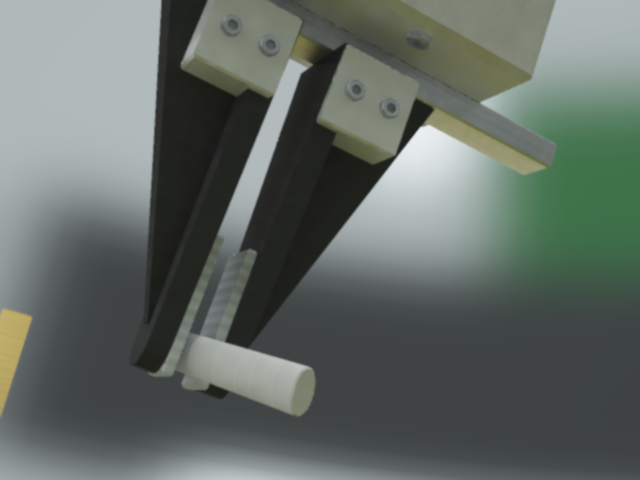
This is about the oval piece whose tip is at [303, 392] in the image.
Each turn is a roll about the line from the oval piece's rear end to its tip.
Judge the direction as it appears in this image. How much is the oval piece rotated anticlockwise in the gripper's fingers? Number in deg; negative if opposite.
+8
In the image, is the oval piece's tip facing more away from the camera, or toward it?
toward
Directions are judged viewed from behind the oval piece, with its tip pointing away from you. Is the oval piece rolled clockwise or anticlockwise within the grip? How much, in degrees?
8 degrees clockwise
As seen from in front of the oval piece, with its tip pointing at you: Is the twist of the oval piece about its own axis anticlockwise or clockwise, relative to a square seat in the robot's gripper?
anticlockwise
